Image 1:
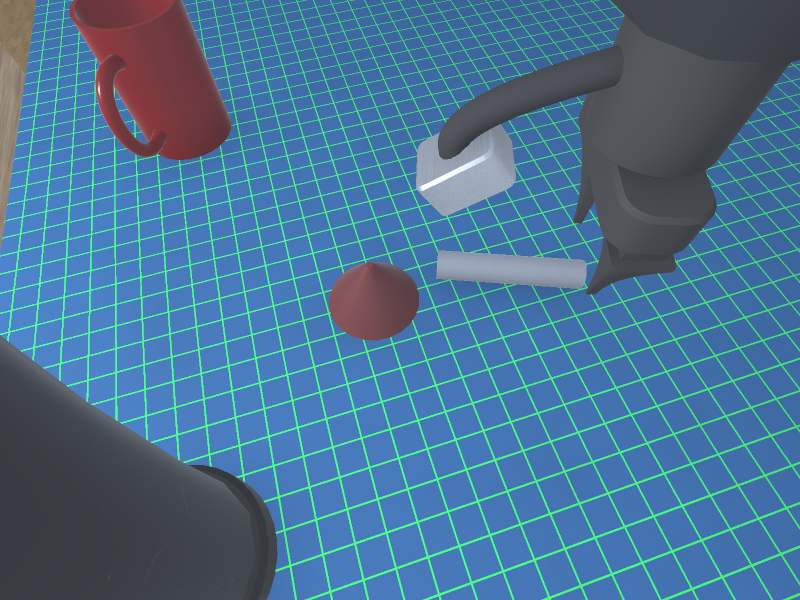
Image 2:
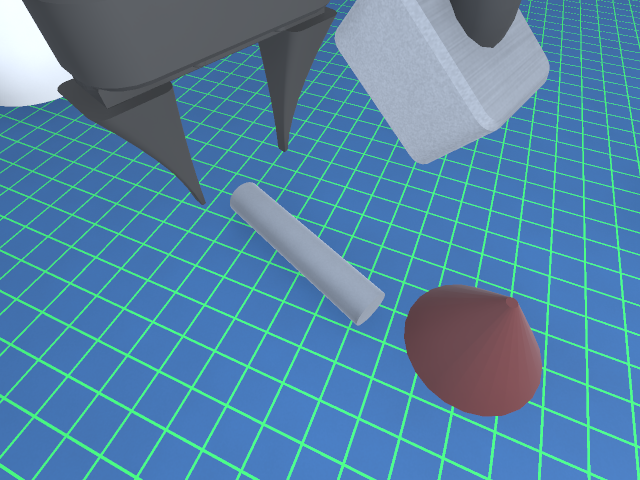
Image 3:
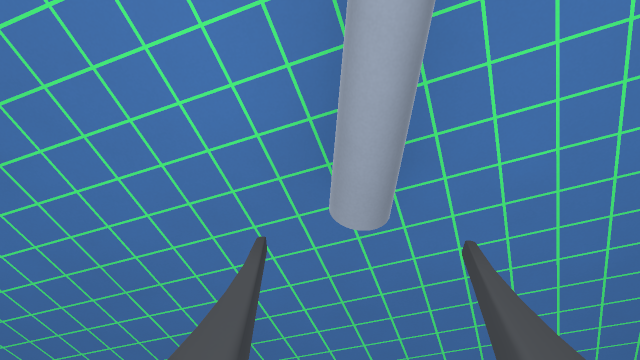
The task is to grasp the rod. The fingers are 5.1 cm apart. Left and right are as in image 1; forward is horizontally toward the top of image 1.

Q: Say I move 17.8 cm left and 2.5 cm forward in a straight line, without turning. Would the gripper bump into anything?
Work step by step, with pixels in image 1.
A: Path of the gripper's tip: (583, 256) to (300, 228)
Height above the table: 3.0 cm to 3.0 cm
After 12.0 cm, a finger hits the plastic cone at (385, 272).
Answer: Yes
